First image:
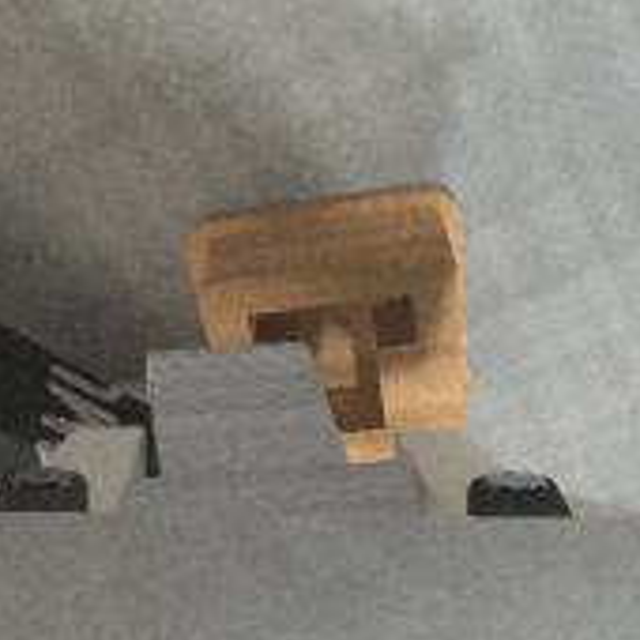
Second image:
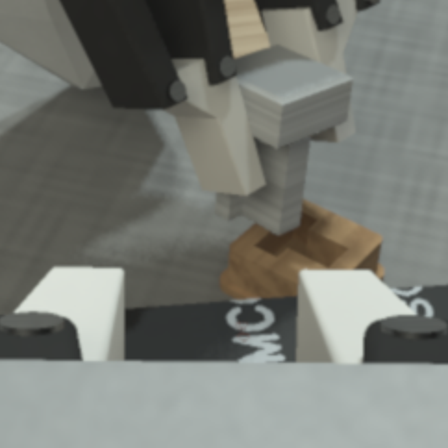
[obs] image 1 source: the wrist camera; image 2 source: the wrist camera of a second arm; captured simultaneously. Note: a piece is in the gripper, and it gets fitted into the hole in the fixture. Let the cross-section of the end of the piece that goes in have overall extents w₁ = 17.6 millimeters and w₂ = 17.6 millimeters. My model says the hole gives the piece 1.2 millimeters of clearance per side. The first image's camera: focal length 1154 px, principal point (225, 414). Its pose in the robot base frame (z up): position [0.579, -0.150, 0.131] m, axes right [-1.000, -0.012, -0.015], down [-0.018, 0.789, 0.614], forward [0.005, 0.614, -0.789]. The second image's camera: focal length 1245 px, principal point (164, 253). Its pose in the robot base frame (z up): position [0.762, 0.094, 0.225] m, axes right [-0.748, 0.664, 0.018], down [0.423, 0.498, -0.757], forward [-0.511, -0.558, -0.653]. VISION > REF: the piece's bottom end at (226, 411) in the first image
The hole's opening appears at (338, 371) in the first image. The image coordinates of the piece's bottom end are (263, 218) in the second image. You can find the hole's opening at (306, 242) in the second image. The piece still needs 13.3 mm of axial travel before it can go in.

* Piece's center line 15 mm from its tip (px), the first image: (243, 490)
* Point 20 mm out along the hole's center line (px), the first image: (350, 476)
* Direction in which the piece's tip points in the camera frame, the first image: [-0.12, -0.54, 0.83]
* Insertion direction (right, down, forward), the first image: [0.02, -0.61, 0.79]
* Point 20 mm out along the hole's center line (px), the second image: (313, 182)
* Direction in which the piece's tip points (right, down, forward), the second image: [-0.06, 0.85, 0.53]
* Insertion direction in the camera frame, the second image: [-0.02, 0.76, 0.65]
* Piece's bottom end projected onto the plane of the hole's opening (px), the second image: (259, 257)
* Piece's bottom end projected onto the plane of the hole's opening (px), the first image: (228, 345)
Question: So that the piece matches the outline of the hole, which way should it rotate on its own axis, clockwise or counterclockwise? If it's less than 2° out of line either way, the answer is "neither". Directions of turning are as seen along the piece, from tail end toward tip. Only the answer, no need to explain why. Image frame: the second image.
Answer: Counterclockwise
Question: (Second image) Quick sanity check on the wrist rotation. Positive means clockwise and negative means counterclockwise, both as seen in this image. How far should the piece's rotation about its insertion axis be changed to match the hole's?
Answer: -10°
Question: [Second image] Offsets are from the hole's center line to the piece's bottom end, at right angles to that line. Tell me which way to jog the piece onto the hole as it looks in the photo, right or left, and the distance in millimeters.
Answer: Right, 12 millimeters
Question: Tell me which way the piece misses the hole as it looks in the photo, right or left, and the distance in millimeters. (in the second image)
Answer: Left, 12 millimeters
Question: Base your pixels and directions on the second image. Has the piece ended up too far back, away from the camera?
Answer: No
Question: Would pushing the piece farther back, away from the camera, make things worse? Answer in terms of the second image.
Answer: No
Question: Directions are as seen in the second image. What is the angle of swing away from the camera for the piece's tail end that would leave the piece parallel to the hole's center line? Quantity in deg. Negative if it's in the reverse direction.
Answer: -9
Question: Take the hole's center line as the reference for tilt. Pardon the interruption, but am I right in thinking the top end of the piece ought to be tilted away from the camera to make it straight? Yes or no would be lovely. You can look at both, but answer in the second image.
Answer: No
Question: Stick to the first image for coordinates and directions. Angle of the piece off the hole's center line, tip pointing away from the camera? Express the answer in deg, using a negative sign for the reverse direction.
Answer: 5
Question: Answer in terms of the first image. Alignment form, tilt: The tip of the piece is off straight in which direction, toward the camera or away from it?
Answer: The tip is off straight by 5° away from the camera.
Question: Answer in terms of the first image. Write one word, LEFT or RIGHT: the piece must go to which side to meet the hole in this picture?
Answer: RIGHT
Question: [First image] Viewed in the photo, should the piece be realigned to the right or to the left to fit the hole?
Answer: Right
